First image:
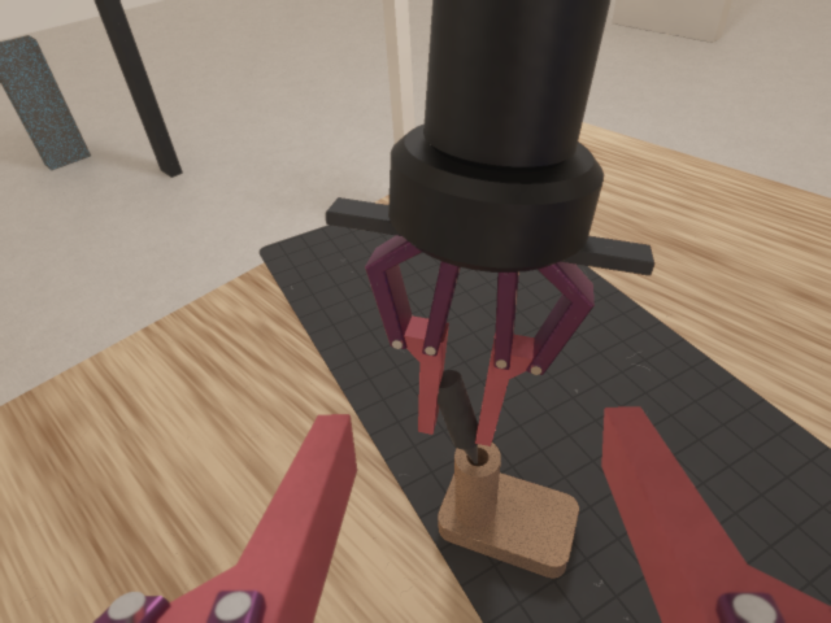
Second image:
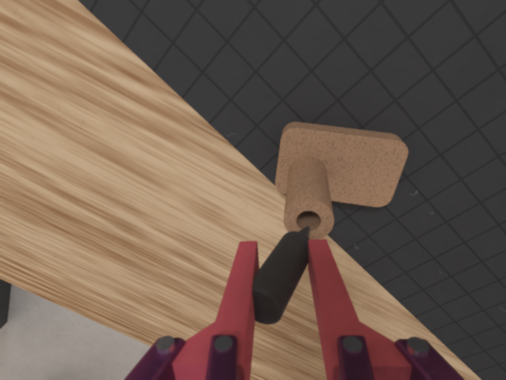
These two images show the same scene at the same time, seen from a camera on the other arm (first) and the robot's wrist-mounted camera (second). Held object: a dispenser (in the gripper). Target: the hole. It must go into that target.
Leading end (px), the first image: x=476, y=462
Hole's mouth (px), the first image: x=477, y=456
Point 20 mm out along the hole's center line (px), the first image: x=478, y=434
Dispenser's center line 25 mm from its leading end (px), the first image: x=463, y=429
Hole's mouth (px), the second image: x=308, y=221
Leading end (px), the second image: x=307, y=228
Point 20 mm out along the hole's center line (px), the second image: x=309, y=247
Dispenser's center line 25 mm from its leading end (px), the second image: x=291, y=254
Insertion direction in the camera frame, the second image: [0.15, -0.48, 0.87]
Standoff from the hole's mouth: 0.5 mm
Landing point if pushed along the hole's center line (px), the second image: x=307, y=227
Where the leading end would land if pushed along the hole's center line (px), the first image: x=476, y=462
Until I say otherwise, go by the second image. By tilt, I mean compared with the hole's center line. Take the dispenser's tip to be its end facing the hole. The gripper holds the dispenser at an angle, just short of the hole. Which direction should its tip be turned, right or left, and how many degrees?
Left, 16 degrees
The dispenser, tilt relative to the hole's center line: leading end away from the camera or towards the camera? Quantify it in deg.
8° away
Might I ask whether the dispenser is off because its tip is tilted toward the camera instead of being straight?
No
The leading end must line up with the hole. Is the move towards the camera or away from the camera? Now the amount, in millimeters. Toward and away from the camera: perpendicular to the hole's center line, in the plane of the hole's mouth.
4.0 mm towards
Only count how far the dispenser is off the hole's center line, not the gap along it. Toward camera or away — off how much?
4.0 mm away from the camera.
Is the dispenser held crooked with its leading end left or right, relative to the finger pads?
Right
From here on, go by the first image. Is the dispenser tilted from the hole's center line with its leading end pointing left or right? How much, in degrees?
16° right
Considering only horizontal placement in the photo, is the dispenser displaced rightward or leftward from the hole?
It's displaced leftward.
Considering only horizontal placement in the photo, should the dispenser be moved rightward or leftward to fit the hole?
It should be moved rightward.
